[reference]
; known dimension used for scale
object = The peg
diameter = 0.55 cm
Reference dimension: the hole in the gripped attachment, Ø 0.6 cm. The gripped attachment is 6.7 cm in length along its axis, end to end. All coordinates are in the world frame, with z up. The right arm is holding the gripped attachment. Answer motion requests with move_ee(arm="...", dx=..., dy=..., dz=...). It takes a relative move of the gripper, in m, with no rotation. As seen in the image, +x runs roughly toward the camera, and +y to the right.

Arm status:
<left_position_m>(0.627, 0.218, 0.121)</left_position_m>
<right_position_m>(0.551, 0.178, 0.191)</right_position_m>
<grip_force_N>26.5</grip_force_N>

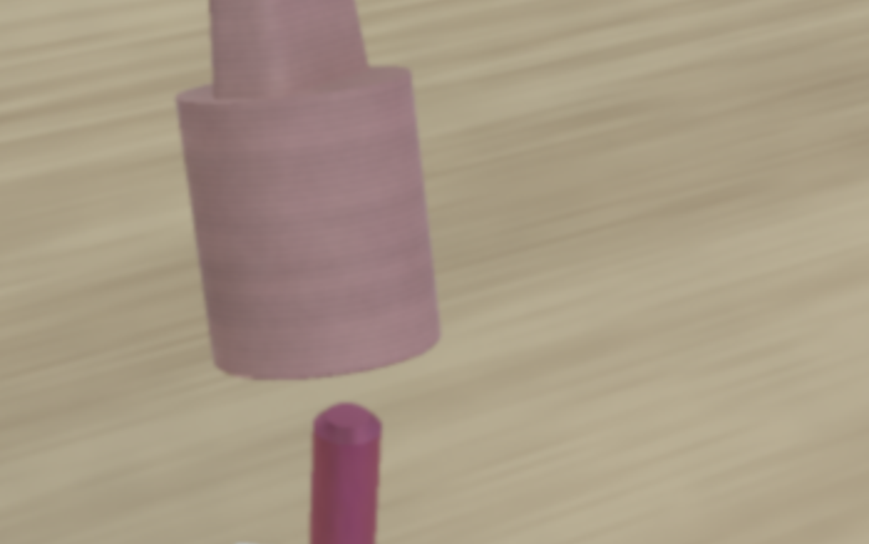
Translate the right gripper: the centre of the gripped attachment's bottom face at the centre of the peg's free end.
move_ee(arm="right", dx=-0.003, dy=0.001, dz=-0.008)
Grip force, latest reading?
26.5 N
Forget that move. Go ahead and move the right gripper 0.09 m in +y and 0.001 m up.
move_ee(arm="right", dx=0.000, dy=0.090, dz=0.001)
